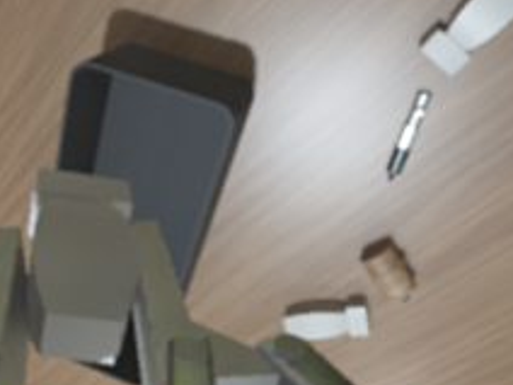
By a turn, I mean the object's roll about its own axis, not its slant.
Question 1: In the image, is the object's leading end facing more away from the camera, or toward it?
away
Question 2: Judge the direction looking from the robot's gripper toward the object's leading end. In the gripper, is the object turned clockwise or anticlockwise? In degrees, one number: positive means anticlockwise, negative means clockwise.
-12
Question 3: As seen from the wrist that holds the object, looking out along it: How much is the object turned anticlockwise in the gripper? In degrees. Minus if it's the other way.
-12
